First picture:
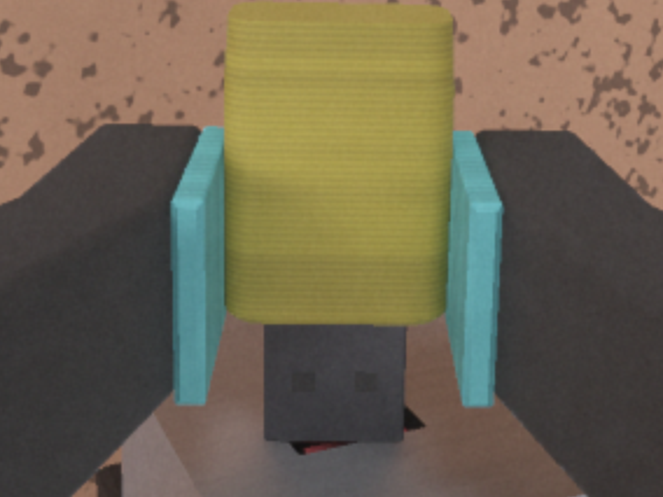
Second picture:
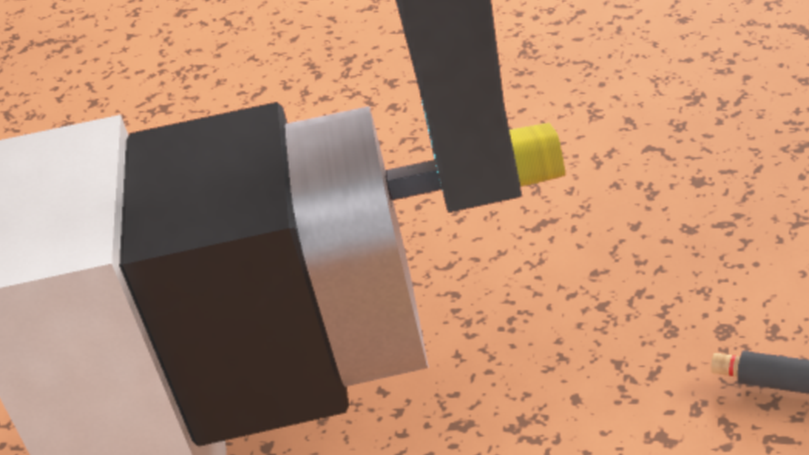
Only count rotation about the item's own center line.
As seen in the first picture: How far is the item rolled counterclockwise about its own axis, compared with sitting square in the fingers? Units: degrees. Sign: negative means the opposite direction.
0.0
